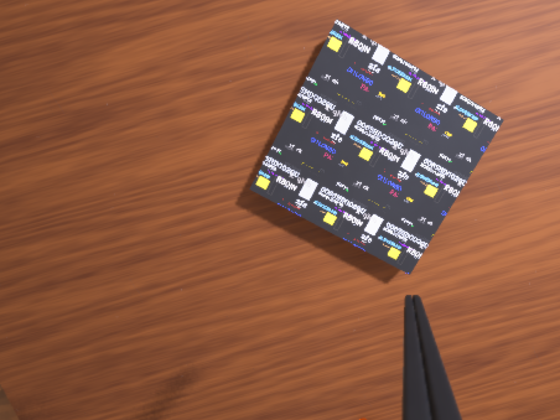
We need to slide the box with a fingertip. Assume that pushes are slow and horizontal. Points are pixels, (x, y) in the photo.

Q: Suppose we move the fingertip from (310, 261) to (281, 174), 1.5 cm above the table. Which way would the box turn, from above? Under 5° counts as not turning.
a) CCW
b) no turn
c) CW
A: c
